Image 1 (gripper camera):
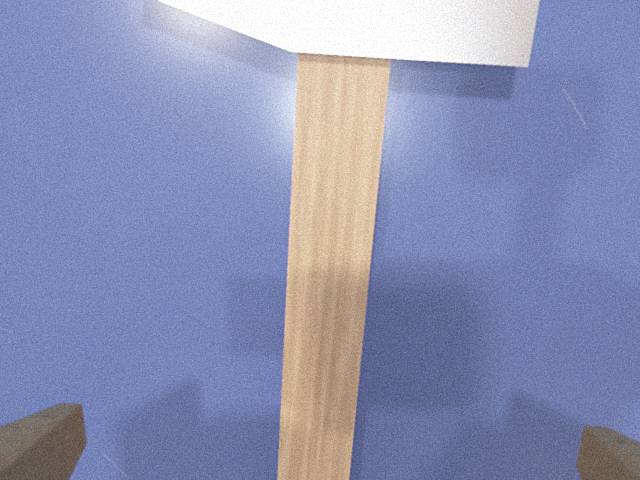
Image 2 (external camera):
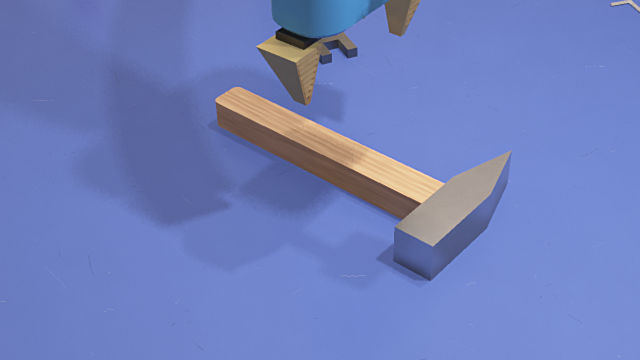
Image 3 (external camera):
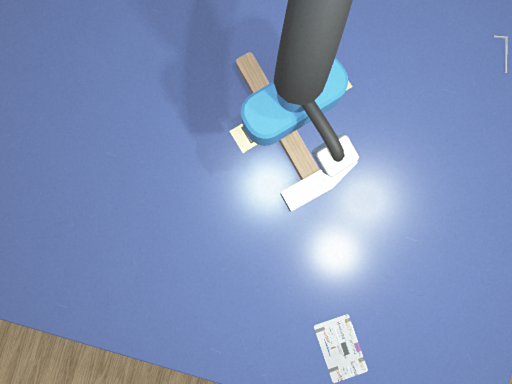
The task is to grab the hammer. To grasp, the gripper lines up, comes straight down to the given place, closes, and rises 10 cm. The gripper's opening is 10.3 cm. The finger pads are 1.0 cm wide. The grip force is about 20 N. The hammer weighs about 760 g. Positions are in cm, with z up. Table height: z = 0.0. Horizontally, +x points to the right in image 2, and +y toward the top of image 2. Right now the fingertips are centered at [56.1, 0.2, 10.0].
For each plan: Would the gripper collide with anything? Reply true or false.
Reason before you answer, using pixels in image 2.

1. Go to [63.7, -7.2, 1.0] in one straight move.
Path of the gripper's tip: [351, 65] to [467, 236]
Height above the table: 10.0 cm to 1.0 cm
After 10.9 cm, a finger hits the hammer at [487, 164].
Answer: true
